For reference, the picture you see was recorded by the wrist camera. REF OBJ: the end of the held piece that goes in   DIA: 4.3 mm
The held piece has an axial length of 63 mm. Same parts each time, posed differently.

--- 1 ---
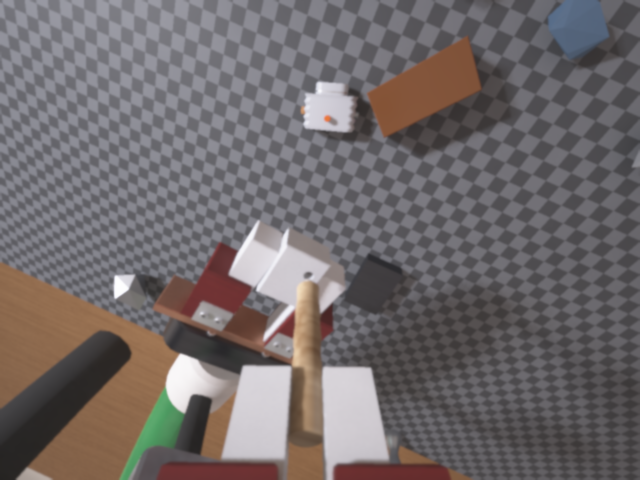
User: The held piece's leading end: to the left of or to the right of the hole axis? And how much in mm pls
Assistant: 0.0 mm

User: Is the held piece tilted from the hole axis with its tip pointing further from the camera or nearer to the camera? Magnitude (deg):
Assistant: 0°

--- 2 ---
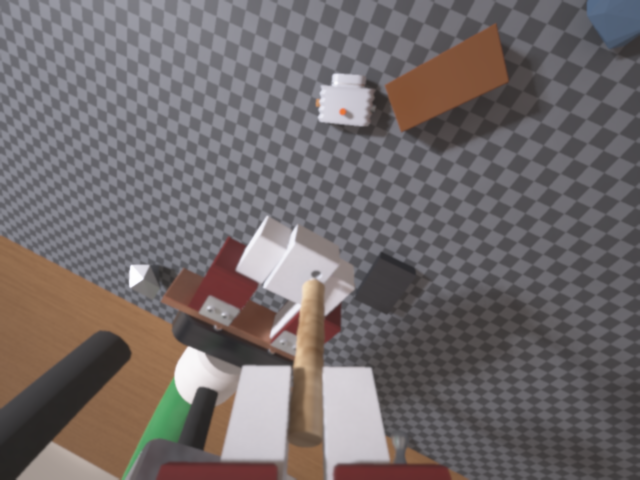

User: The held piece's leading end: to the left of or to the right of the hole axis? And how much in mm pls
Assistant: 0.7 mm left

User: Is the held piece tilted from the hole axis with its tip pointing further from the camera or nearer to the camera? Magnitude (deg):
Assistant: 0°

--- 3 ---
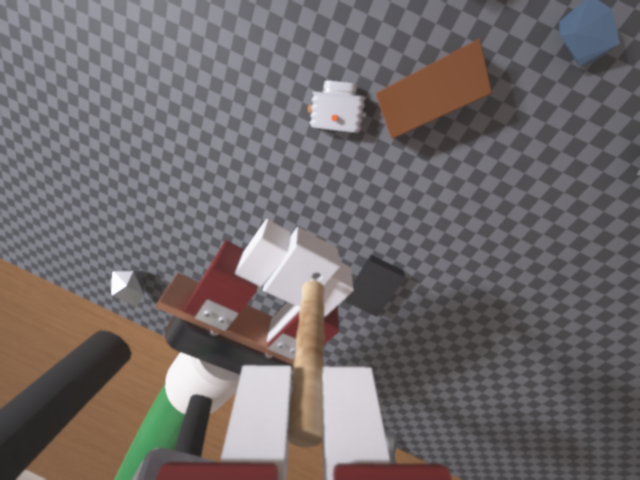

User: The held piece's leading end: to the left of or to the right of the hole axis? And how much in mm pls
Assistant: 1.4 mm left

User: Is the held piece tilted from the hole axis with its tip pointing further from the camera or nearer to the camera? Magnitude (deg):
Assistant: 0°
